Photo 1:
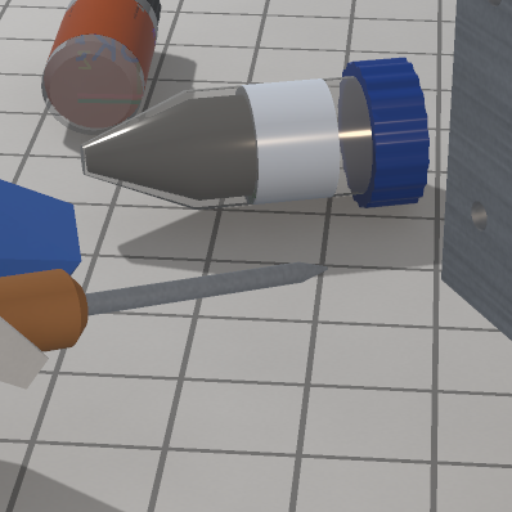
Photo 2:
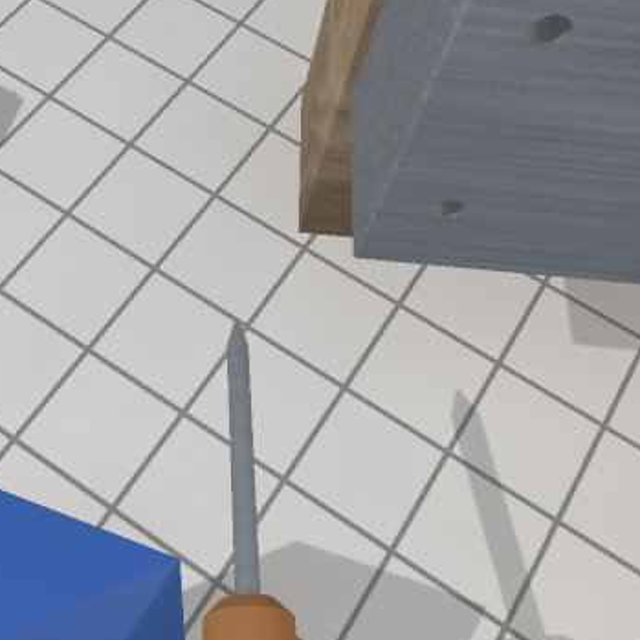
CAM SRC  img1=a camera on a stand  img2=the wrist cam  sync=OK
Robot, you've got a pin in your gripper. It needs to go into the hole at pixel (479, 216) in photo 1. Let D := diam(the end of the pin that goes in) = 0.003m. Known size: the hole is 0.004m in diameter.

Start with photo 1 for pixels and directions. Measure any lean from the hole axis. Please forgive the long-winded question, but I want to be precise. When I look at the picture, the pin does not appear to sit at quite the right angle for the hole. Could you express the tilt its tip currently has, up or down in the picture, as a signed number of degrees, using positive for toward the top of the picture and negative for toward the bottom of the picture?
-3.4°

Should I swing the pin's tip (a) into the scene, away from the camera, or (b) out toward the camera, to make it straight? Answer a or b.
b

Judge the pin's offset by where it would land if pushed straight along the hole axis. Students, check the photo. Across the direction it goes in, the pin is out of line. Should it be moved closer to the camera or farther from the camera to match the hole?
Closer

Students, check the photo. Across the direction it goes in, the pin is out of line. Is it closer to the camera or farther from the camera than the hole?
Farther

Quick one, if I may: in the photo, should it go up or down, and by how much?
Up, 2.5 mm

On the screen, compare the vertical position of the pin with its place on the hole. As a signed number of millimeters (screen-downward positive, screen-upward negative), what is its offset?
+2.5 mm
